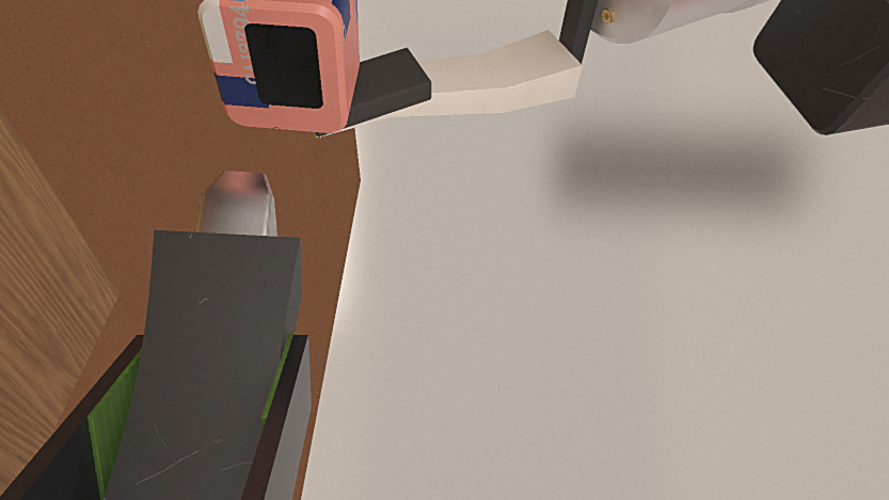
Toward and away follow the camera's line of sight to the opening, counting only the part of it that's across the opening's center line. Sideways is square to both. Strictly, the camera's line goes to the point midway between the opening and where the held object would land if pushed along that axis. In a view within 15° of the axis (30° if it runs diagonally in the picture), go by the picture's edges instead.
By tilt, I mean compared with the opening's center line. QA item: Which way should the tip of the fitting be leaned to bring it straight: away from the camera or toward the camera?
The tip should be leaned 4° away from the camera.
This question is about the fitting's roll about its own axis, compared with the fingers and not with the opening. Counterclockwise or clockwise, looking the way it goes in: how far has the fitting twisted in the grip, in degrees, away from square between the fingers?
clockwise, 6 degrees
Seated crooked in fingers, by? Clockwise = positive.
+6°
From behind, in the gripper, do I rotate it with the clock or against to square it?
against
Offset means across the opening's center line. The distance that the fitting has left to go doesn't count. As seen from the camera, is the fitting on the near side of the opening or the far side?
far
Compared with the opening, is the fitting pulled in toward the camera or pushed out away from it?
Pushed out
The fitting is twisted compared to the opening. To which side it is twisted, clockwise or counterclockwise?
Clockwise
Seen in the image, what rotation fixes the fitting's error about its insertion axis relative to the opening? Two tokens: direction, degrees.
anticlockwise 6
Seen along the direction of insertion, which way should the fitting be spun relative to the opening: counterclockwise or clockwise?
It should be spun counterclockwise.
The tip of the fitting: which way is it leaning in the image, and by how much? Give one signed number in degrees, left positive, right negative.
8°
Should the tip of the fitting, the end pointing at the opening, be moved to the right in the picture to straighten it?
Yes
